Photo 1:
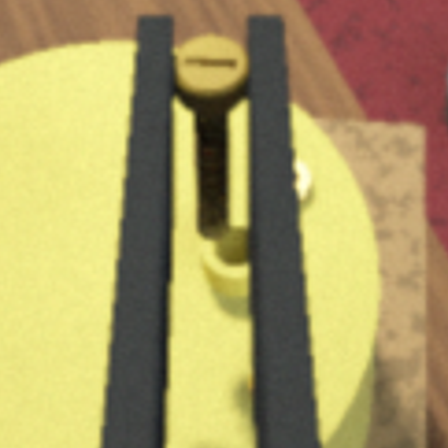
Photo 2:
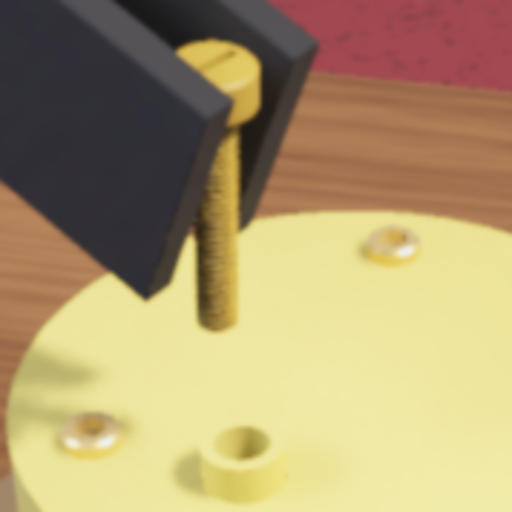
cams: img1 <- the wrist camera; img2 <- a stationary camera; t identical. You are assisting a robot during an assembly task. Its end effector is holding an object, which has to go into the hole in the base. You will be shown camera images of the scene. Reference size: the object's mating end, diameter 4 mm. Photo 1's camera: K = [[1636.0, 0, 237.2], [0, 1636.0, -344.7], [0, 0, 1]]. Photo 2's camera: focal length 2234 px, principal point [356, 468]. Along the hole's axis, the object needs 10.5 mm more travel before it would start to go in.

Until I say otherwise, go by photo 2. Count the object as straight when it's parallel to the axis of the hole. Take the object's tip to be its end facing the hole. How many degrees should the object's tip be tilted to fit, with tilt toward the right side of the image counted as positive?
2°
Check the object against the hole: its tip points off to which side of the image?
Left
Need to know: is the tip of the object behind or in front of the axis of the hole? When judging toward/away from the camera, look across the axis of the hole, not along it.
Behind
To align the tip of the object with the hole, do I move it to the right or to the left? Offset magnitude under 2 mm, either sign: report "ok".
ok
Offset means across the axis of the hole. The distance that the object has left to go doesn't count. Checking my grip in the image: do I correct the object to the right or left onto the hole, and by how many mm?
Right, 1.5 mm
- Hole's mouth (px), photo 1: [235, 246]
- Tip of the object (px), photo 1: [213, 227]
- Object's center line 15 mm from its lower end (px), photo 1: [211, 137]
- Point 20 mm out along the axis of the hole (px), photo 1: [232, 142]
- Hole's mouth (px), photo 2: [242, 443]
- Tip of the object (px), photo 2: [217, 321]
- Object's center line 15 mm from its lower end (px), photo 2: [214, 181]
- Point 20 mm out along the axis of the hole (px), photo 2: [230, 258]
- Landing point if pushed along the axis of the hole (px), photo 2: [223, 415]
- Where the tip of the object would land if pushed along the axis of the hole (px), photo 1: [215, 279]
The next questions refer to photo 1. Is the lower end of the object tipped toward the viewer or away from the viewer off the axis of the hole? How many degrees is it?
4° toward
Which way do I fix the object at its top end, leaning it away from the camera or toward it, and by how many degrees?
Toward the camera, 4°
